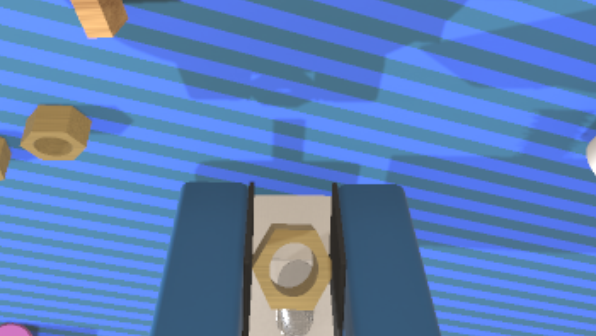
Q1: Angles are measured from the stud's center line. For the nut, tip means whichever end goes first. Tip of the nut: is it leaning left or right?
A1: Left.
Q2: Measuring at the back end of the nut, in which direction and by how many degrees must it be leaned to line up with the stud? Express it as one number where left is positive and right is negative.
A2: +8.3°
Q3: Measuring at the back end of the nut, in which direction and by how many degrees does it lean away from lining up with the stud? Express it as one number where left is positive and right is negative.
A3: -8.3°
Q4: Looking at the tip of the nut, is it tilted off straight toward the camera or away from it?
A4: Away
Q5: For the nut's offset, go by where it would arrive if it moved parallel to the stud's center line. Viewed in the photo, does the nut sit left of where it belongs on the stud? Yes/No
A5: Yes
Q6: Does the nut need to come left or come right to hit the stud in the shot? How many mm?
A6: Right, 1.9 mm
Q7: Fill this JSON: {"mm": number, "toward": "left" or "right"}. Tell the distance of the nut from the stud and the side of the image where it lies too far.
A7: {"mm": 1.9, "toward": "left"}
